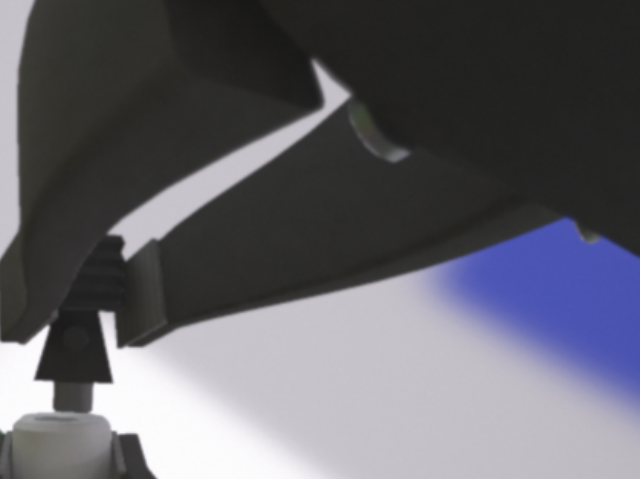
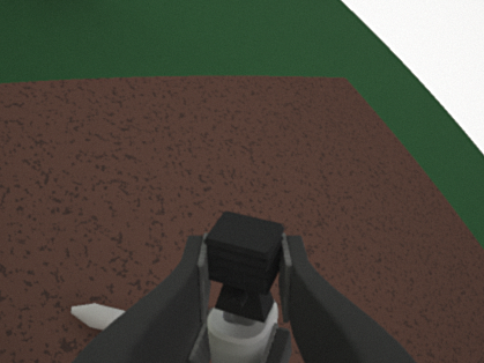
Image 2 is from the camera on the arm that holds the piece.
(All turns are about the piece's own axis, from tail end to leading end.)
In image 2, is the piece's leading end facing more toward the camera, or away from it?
Away

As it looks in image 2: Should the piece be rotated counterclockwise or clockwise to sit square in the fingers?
Counterclockwise
